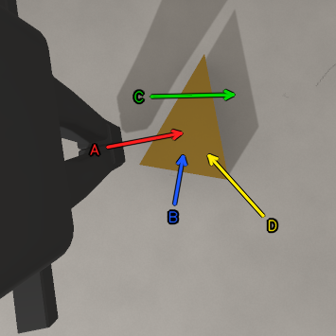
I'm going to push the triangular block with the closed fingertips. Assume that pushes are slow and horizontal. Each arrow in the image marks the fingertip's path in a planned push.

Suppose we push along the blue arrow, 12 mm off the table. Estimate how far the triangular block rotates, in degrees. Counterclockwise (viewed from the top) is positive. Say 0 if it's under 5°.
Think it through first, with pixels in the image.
The push goes from (174, 204) to (183, 156).
In the image, it goes mostly up.
The center of mass is at (192, 132).
The push's line passes through the center of mass.
Pushing up, through the center of mass, slides it with almost no turn.
Answer: 0
